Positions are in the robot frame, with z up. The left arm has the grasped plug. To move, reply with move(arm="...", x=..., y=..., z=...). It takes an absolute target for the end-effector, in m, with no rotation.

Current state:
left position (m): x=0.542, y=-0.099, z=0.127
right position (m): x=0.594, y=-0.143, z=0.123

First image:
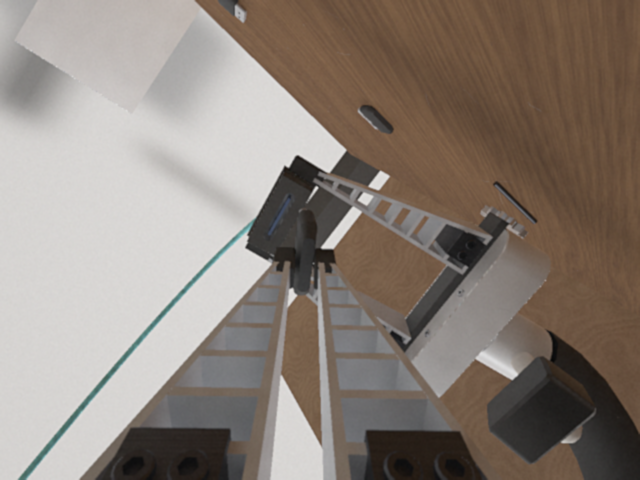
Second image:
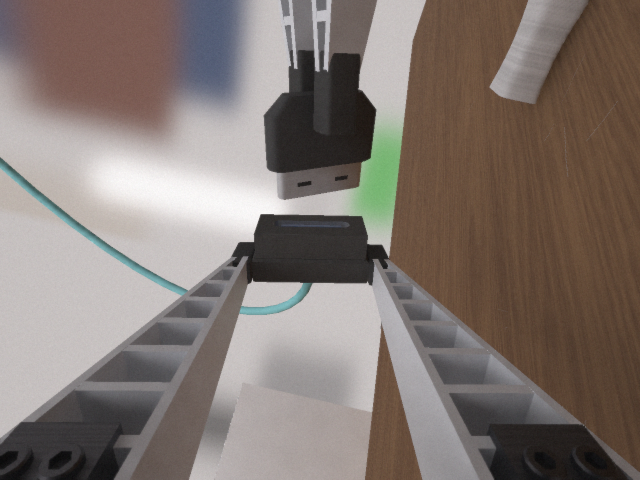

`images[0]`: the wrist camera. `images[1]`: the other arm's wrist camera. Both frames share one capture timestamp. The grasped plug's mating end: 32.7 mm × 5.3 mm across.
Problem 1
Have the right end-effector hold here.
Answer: move(arm="right", x=0.594, y=-0.143, z=0.123)
